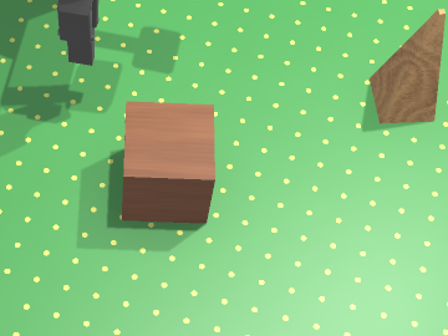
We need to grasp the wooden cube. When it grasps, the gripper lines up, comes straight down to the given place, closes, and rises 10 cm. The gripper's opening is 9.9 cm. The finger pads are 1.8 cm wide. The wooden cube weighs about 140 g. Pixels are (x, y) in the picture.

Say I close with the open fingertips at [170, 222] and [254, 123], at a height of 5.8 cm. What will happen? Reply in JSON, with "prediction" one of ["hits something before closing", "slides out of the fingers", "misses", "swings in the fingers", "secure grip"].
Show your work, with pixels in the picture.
Way in: clear.
The fingers overlap it by 0.3 cm from their tips.
They meet a corner or a slope.
That's too steep for friction to hold.
Answer: {"prediction": "slides out of the fingers"}
